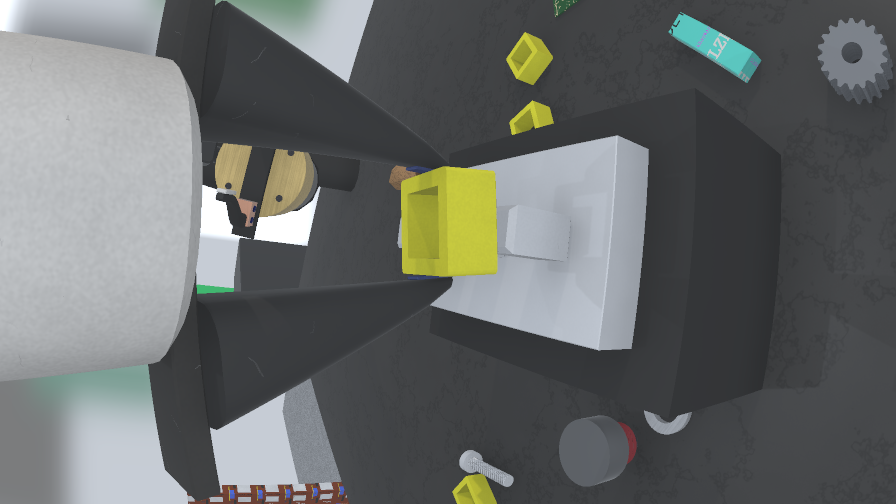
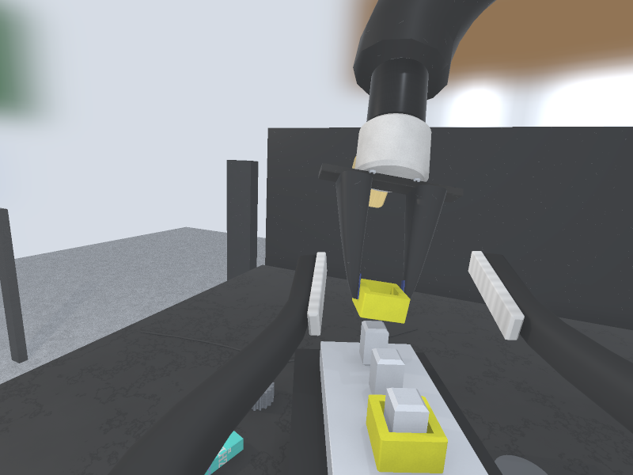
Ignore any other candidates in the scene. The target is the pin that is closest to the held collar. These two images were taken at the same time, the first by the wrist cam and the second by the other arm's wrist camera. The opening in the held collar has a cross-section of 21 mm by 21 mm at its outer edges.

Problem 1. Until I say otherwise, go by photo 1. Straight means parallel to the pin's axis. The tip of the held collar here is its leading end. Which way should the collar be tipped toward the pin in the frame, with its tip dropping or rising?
dropping
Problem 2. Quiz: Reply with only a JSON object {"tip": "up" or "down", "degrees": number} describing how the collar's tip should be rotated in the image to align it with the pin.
{"tip": "down", "degrees": 7}
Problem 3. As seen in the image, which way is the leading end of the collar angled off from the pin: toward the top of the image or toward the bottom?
top
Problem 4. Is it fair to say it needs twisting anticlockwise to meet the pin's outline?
No
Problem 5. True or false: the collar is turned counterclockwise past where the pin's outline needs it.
True
